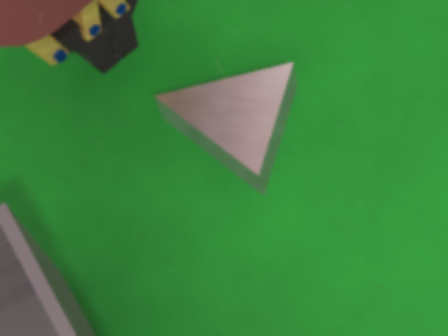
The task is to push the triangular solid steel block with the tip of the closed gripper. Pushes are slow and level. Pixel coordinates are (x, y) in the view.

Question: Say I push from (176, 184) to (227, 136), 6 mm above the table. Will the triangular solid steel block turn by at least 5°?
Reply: No
